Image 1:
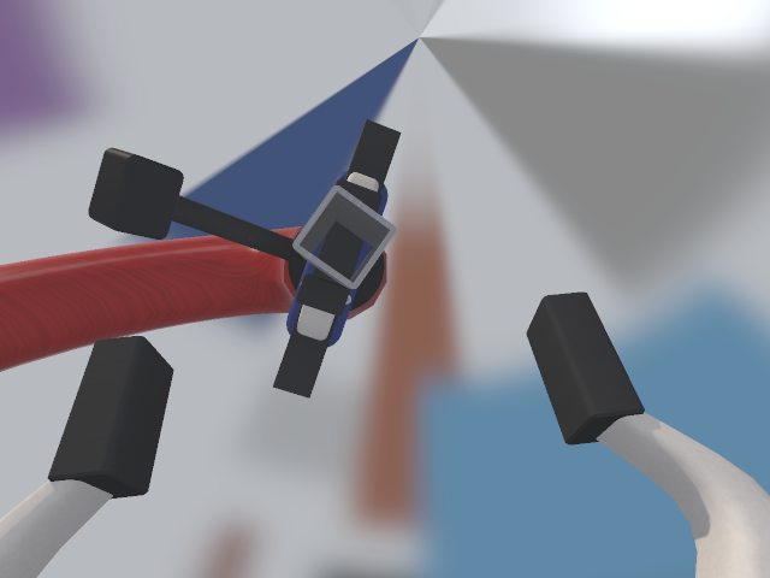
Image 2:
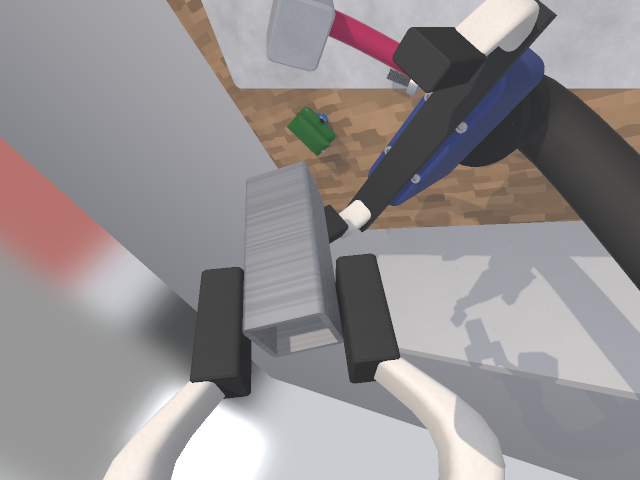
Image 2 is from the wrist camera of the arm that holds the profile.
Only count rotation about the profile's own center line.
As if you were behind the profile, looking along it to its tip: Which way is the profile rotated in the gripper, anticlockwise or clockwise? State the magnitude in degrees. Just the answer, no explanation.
16° anticlockwise
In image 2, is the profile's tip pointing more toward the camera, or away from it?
Away
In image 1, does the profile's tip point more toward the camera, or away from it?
Toward
